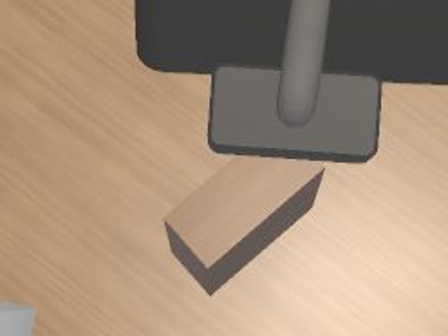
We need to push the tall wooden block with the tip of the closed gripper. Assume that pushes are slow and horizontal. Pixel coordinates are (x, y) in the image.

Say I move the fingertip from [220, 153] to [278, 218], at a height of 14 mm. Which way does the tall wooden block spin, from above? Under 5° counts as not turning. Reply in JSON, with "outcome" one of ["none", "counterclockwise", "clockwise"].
{"outcome": "clockwise"}
